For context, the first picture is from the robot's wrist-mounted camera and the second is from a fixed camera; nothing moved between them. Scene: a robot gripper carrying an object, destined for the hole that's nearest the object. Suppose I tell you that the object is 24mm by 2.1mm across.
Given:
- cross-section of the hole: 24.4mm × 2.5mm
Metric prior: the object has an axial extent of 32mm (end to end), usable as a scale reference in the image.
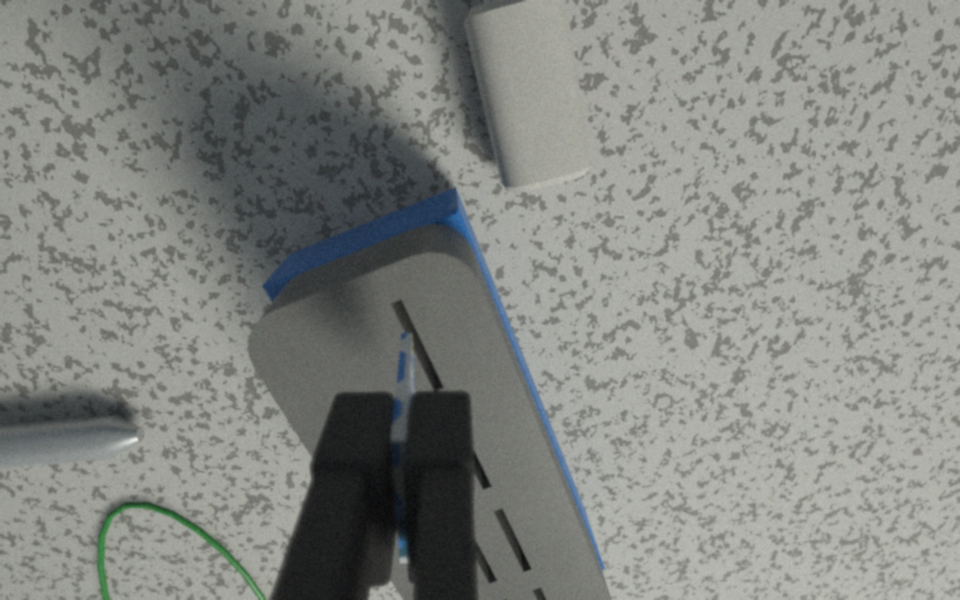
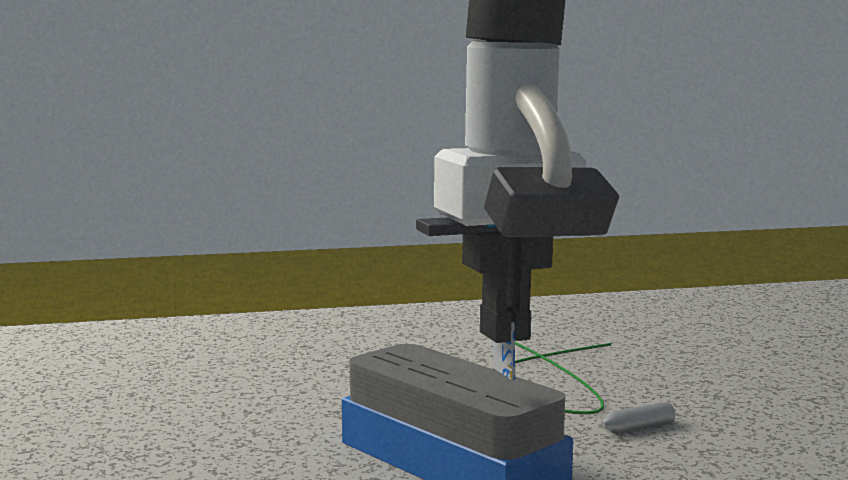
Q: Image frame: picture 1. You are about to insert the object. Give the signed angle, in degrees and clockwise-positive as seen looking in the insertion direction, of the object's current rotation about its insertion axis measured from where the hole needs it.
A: +22°
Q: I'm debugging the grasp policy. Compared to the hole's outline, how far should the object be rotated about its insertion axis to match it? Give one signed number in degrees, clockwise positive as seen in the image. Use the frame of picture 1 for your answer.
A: -22°
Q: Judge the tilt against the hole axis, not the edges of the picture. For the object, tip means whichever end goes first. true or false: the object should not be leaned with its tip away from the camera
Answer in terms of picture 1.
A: false
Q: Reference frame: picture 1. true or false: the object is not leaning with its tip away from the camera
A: true
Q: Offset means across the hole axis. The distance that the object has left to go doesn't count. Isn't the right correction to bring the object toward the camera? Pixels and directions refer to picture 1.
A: Yes
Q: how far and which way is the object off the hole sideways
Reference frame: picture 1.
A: 1 mm left
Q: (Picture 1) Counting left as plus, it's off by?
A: 1 mm
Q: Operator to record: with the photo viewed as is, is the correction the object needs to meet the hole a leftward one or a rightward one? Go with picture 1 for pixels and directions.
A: Rightward
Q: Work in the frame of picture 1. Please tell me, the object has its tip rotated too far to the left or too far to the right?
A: Too far to the left.
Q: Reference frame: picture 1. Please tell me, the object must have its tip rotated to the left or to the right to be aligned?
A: To the right.
